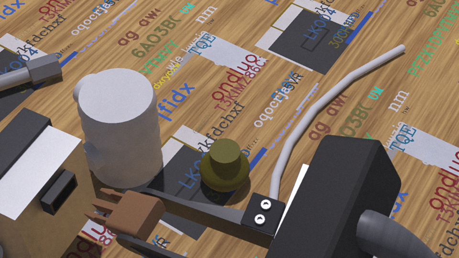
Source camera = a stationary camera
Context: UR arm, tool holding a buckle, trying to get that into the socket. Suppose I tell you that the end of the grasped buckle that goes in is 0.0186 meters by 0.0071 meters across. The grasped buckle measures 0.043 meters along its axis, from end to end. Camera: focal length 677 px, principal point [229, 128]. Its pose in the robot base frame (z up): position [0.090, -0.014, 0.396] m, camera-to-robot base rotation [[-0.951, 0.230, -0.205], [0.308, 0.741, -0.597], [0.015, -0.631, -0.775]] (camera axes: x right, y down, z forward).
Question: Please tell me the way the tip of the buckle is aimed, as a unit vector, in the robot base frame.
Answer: [0.55, -0.71, -0.44]
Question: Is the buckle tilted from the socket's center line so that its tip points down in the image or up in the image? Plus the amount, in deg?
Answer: Down, 5°
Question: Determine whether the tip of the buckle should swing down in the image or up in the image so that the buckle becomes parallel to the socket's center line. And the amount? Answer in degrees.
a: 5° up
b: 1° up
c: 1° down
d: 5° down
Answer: a
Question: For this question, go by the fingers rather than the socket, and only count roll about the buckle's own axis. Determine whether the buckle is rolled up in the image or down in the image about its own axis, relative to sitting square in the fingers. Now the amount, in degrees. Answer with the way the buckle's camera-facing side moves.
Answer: Up, 5°
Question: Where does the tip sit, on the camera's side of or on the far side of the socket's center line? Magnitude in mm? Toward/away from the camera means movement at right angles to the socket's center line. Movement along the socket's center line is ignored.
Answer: Camera's side, 5.0 mm
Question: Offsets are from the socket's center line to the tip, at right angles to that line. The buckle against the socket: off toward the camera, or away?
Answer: toward the camera
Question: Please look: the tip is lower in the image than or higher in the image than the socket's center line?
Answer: Higher
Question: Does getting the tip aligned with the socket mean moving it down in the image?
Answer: Yes
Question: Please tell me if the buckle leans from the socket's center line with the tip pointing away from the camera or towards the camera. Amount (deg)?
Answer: Away, 27°
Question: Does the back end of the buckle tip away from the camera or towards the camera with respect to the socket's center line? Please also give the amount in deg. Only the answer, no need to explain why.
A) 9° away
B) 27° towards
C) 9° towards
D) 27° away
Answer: B
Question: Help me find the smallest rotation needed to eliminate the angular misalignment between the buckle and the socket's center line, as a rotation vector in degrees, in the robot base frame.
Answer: [-18, -19, 7]
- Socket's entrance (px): [64, 194]
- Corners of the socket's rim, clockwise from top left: [73, 176], [76, 185], [54, 212], [51, 204]
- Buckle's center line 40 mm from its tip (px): [147, 219]
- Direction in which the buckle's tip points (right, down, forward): [-0.75, -0.12, 0.65]
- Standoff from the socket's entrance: 21.6 mm
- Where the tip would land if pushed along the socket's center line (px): [62, 188]
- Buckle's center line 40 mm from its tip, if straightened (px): [162, 234]
